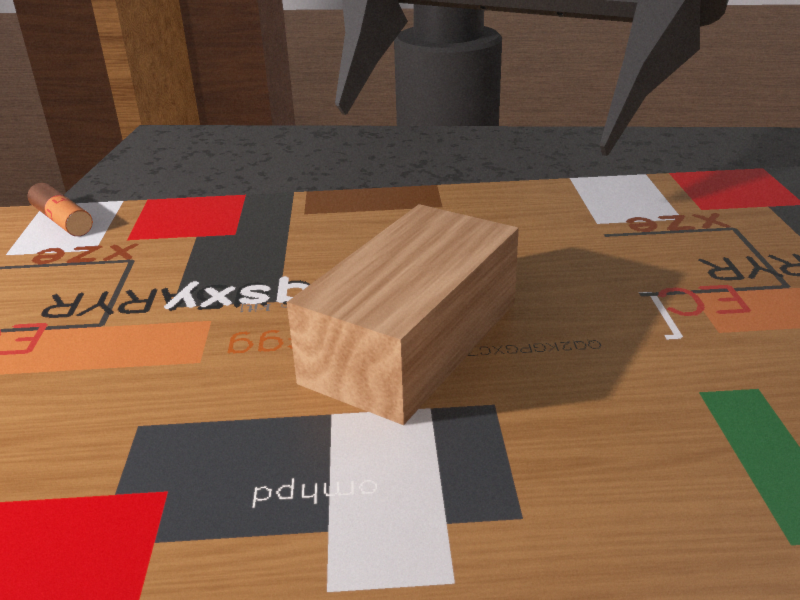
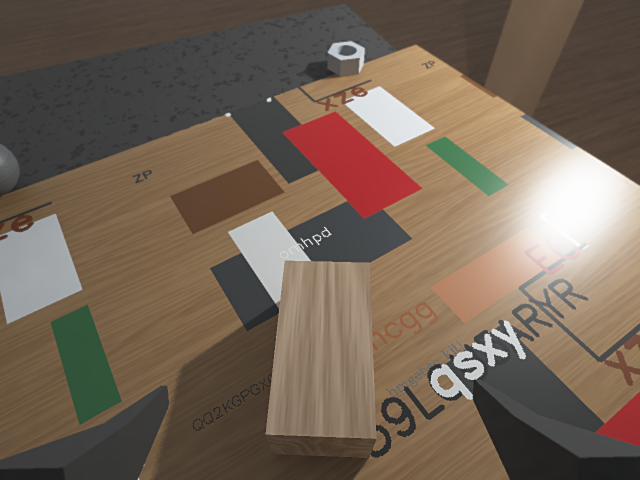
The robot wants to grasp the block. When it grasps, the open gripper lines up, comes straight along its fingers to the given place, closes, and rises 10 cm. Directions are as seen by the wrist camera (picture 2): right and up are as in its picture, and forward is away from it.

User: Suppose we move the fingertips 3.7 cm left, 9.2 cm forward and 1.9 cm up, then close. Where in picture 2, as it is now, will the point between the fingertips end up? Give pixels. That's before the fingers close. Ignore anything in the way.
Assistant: (255, 301)

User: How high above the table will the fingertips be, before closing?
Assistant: 1.6 cm

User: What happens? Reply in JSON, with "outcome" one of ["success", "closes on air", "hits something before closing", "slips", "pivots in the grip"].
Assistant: {"outcome": "hits something before closing"}
